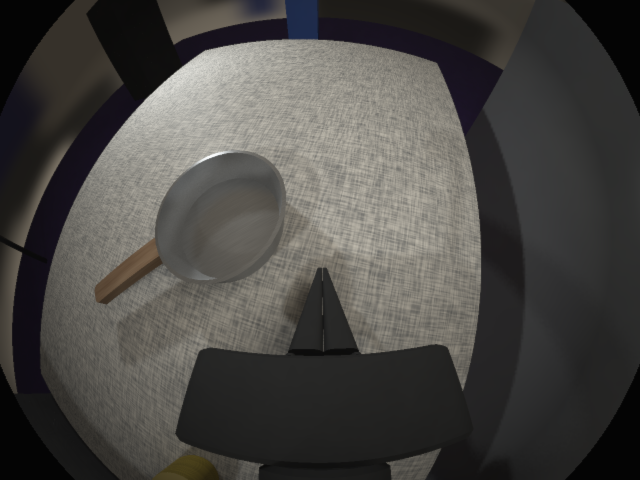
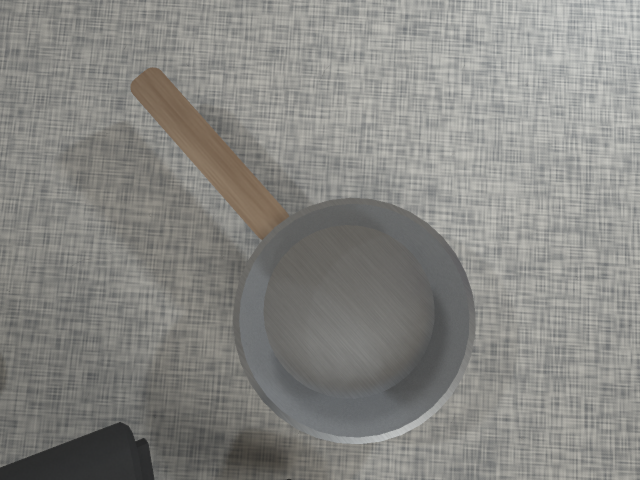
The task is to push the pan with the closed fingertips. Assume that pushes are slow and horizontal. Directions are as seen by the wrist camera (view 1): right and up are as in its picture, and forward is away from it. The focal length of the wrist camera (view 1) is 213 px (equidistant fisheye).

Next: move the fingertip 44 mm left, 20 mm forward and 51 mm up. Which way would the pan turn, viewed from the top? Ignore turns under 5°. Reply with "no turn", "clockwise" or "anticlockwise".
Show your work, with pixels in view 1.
The push goes from (322, 274) to (273, 214).
In view 1, it goes mostly up.
The center of mass is at (213, 224).
The push's line passes right of the center of mass.
Pushing up, right of the center of mass, turns it counterclockwise.
Answer: anticlockwise
